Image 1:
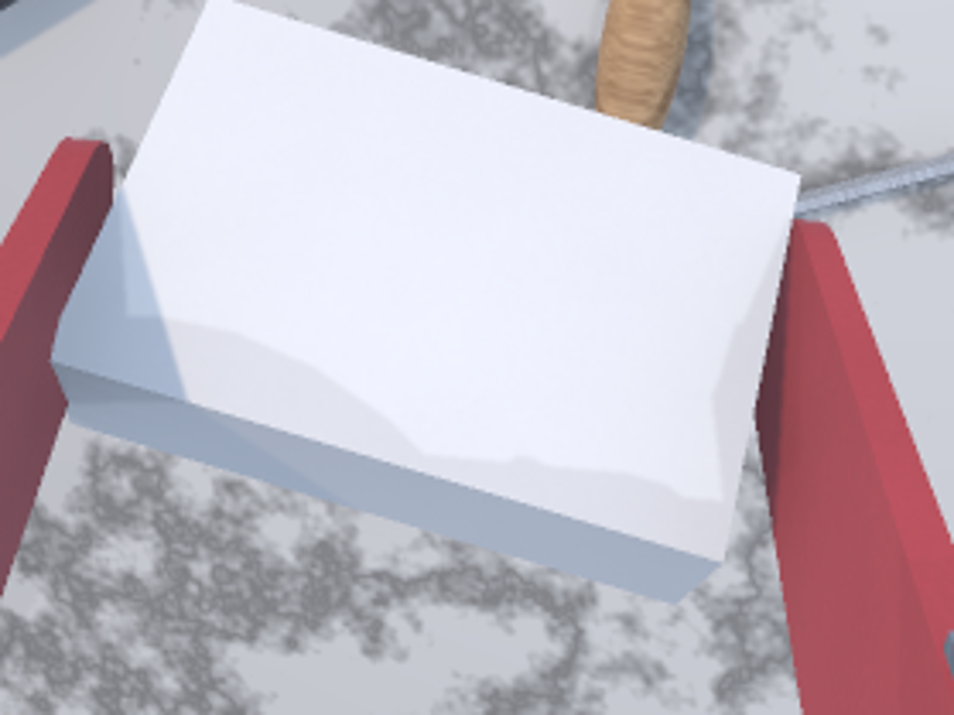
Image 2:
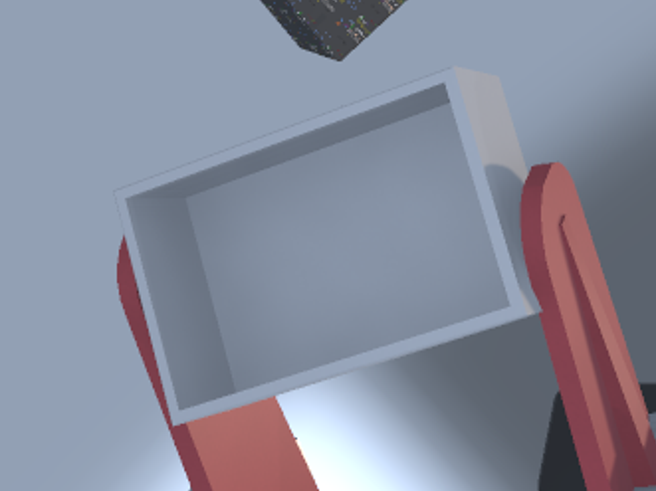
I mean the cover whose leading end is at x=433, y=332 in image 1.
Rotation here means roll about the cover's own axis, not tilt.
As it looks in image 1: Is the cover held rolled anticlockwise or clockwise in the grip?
Clockwise
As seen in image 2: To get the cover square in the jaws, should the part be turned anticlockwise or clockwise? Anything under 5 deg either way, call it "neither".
Clockwise
